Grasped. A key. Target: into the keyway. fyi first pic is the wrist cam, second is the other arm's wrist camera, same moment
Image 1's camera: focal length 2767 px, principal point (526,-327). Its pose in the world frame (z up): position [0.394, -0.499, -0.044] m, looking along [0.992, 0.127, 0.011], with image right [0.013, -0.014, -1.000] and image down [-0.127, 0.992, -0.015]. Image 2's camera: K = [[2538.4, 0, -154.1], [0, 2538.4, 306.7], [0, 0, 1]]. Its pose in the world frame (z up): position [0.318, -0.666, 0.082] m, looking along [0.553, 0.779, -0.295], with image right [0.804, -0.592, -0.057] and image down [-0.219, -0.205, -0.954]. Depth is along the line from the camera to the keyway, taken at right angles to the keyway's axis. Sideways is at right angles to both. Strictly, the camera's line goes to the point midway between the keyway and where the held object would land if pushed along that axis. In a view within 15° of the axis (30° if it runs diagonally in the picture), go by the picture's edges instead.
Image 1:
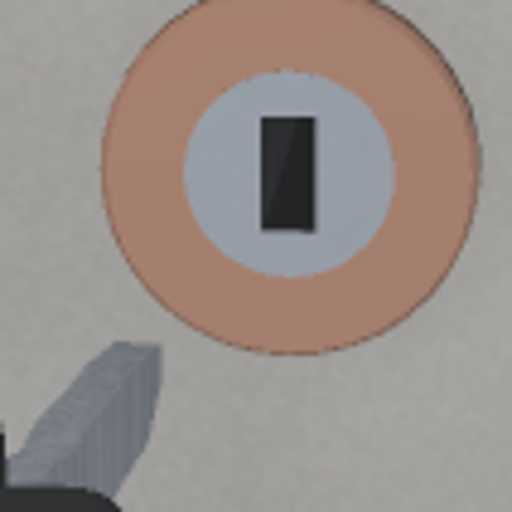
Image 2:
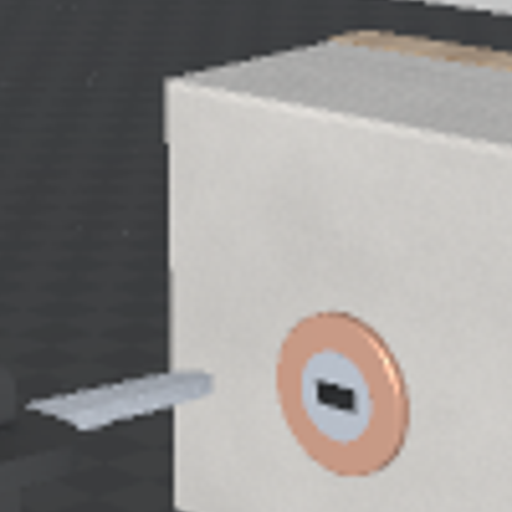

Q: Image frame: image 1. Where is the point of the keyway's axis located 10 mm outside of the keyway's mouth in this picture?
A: (270,231)

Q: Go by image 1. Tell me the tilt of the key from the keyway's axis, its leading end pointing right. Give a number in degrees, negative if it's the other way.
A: 5.1

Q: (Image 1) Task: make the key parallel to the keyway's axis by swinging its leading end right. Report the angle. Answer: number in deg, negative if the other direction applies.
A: -5.1

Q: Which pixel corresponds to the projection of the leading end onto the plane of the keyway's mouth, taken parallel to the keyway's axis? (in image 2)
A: (314,347)

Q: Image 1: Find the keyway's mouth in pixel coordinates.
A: (289,174)

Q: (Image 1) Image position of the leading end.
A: (138,360)

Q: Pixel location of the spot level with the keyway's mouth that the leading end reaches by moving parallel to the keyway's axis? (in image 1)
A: (188,235)

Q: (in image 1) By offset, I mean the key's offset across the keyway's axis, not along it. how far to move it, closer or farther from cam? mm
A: closer, 5.4 mm

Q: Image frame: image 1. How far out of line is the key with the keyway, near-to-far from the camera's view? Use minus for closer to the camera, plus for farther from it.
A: +5.4 mm

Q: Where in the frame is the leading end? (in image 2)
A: (207,382)

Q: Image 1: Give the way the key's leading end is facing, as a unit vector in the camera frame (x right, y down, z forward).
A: [0.10, -0.10, 0.99]

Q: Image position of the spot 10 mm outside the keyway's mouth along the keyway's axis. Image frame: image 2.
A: (280,415)

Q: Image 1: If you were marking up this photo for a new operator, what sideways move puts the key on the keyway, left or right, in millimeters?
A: Right, 4.2 mm

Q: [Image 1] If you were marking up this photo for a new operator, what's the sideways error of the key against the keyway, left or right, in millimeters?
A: Left, 4.2 mm

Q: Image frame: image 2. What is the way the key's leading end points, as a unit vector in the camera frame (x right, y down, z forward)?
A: [0.79, -0.14, 0.60]

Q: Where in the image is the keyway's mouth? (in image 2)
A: (335,396)

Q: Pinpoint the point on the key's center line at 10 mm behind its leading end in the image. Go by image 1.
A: (88,433)
